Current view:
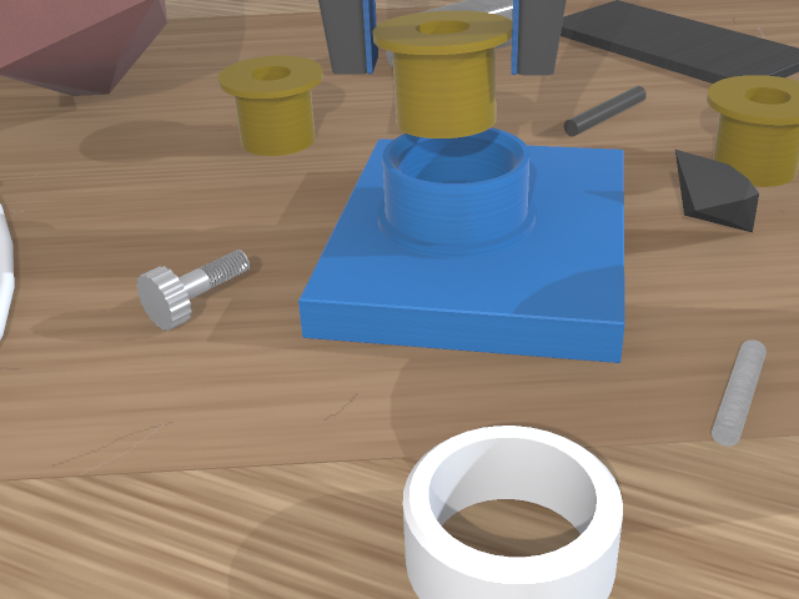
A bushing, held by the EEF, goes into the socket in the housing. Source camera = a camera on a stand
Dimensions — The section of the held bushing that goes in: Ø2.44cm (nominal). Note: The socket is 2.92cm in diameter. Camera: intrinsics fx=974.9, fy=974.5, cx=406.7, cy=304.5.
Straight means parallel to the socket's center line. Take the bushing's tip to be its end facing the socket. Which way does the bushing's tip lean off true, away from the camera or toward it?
Toward

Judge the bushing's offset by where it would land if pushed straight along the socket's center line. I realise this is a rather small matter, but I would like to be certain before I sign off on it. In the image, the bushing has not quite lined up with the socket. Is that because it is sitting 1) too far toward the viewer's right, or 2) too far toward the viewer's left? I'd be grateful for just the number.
2

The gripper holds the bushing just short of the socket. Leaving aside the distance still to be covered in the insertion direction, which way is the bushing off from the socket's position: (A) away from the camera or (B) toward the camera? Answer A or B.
A

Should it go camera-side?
Yes.

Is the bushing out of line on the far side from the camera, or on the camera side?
On the far side from the camera, 4.1 mm.
